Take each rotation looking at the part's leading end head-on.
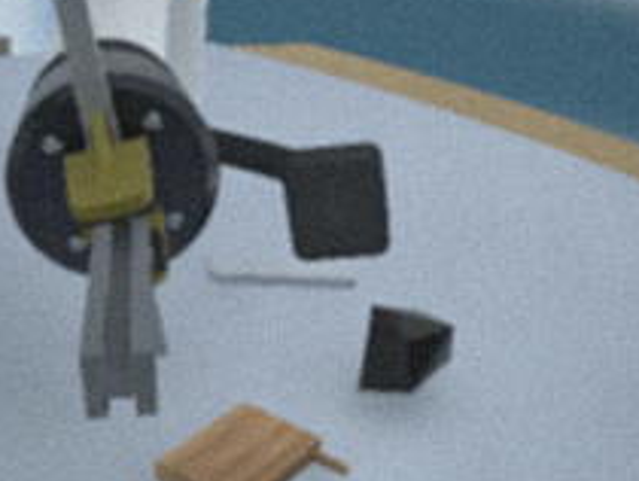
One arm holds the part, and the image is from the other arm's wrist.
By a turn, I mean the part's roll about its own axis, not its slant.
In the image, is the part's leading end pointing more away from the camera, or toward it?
toward
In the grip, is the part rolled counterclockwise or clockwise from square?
clockwise
